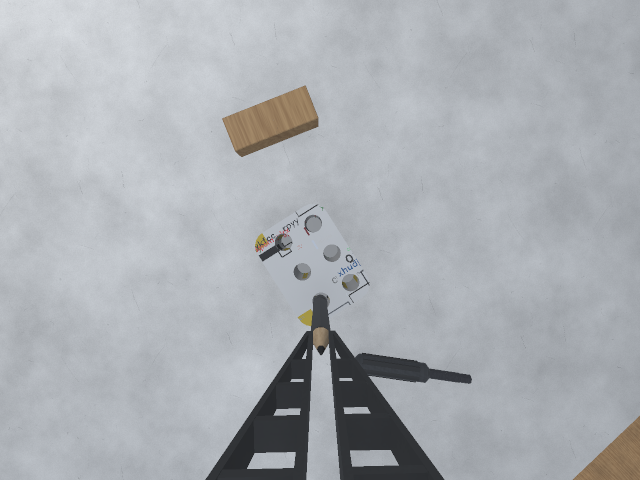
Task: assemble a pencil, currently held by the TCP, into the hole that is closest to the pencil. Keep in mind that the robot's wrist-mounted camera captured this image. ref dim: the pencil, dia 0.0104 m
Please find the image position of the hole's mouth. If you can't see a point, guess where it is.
(321, 301)
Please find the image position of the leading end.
(320, 301)
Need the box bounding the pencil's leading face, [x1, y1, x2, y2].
[314, 295, 325, 307]
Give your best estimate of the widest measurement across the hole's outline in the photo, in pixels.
18
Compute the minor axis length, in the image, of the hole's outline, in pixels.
17
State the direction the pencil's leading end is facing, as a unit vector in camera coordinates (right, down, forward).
[-0.01, 0.03, 1.00]
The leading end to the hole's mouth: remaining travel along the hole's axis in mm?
Unclear when looking along the axis: roughly 0 to 17 mm. A side view would help.
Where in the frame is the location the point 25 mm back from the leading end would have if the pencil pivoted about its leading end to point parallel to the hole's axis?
(320, 310)
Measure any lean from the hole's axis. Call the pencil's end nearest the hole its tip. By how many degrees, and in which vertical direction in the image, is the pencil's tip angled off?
3° down
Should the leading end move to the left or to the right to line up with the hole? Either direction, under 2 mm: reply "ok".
ok
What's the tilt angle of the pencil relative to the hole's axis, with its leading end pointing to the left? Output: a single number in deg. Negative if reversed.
0
